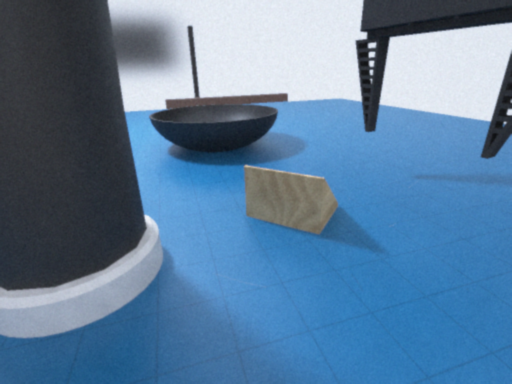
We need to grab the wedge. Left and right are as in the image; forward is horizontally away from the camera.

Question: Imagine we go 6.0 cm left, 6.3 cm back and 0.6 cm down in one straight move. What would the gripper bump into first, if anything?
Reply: Nothing
